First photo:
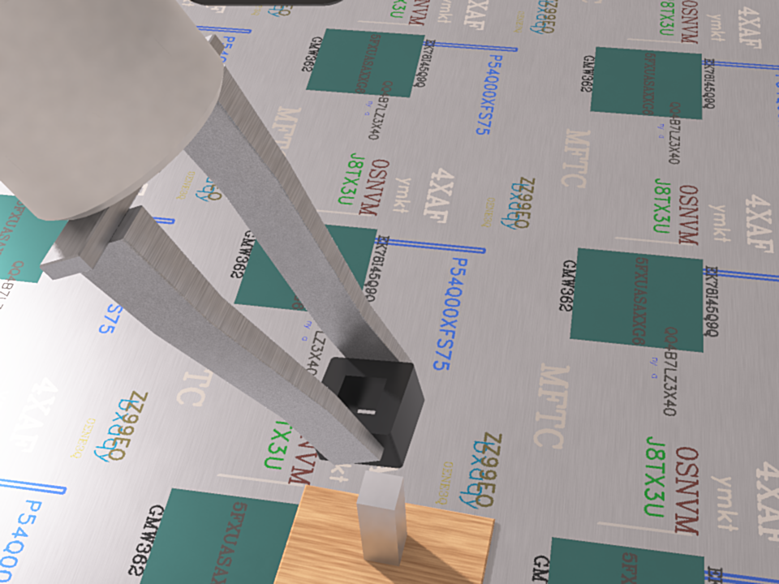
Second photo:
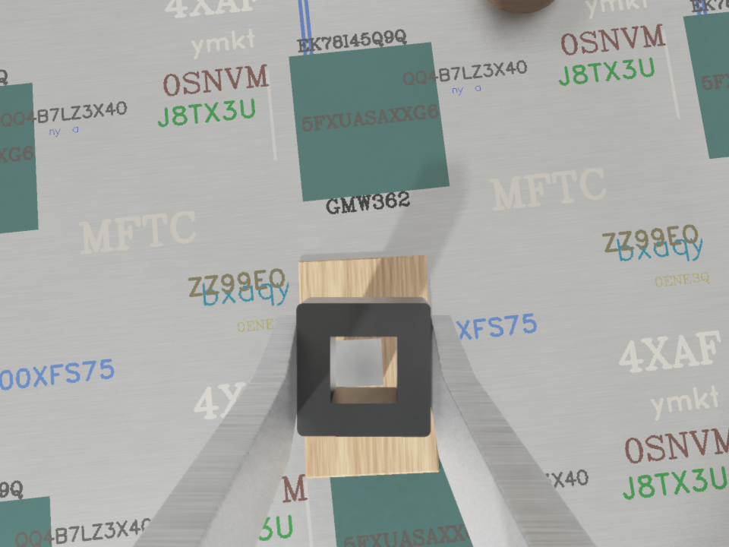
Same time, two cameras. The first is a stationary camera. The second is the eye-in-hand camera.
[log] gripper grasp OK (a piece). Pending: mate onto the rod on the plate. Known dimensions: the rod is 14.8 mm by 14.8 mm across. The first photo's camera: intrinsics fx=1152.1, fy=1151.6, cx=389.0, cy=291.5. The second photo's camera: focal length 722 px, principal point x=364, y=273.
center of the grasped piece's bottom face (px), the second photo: x=366, y=357
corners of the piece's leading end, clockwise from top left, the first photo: x=344, y=390, x=426, y=397, x=402, y=469, x=317, y=460
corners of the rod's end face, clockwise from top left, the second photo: x=334, y=340, x=381, y=338, x=383, y=385, x=336, y=387
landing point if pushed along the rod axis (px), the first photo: x=379, y=494
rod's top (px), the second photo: x=359, y=362
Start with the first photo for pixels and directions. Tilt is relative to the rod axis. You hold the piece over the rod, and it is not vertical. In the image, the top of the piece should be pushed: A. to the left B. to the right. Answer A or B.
B
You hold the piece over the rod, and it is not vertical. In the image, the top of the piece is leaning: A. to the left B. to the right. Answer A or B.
A
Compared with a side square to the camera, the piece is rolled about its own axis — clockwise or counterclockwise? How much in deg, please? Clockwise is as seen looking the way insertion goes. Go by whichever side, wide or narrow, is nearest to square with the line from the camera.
33 deg clockwise
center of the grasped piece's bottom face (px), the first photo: x=372, y=428
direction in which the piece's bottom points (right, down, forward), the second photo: [0.03, -0.04, 1.00]
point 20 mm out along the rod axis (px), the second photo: x=358, y=361
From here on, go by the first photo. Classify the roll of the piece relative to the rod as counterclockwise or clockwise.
clockwise
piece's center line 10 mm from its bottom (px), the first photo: x=365, y=410
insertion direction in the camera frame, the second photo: [0.00, 0.15, 0.99]
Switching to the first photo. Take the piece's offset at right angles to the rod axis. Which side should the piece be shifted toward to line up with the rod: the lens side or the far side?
the far side
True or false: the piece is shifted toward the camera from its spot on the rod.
True
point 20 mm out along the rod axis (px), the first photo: x=377, y=461
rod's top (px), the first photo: x=380, y=489
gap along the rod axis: 44.9 mm
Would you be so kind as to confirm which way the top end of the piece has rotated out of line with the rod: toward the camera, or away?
Away
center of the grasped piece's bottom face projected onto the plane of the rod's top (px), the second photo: x=365, y=361
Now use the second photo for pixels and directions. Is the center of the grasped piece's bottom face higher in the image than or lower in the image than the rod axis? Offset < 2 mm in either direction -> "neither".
neither
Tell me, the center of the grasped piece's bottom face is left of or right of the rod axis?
right
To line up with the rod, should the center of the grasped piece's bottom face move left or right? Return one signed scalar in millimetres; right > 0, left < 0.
-2.1
